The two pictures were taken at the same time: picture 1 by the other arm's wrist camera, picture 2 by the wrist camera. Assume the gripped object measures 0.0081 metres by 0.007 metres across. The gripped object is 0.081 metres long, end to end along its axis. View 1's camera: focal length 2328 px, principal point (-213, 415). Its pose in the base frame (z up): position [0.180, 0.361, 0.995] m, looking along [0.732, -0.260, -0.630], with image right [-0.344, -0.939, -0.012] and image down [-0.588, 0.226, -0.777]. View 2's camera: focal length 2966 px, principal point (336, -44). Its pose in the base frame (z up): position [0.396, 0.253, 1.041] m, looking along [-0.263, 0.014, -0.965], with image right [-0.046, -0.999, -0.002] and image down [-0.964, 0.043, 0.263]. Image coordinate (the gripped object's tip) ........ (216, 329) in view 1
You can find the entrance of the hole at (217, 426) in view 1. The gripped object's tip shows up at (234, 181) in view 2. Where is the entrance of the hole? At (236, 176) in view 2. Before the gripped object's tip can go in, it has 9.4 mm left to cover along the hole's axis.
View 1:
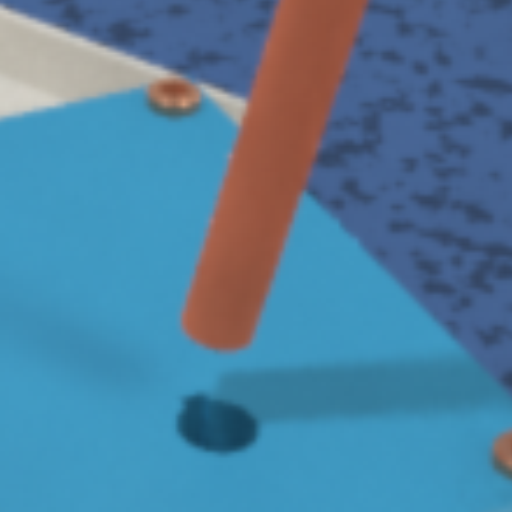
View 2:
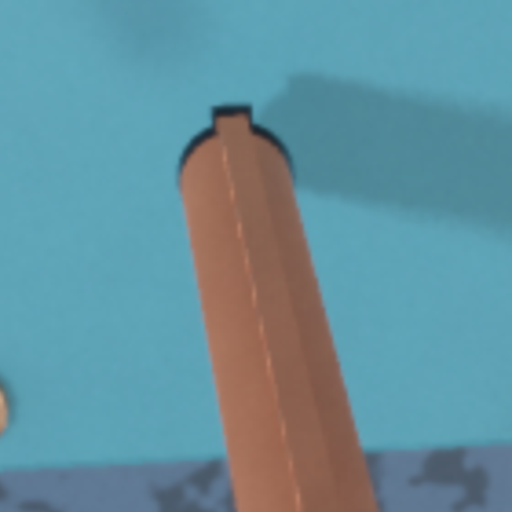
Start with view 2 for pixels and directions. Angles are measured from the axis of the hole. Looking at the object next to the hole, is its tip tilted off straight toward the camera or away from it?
Its tip is tilted off toward the camera.

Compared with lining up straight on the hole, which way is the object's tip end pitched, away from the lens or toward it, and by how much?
Toward the lens, 4°

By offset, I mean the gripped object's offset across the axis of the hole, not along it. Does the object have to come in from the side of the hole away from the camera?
No

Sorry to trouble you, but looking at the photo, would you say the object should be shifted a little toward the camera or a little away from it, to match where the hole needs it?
away

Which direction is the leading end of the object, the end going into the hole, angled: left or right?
left

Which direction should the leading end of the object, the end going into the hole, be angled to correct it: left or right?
right
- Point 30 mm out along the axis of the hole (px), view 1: (252, 163)
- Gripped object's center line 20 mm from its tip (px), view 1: (272, 157)
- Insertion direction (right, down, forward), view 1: [0.01, 0.78, 0.63]
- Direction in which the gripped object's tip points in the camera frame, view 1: [-0.13, 0.74, 0.65]
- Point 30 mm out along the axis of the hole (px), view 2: (217, 351)
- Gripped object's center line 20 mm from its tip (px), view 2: (265, 322)
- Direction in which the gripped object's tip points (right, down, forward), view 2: [-0.12, -0.34, 0.93]
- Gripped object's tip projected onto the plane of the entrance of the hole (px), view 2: (239, 133)
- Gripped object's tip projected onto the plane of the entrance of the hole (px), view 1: (206, 407)
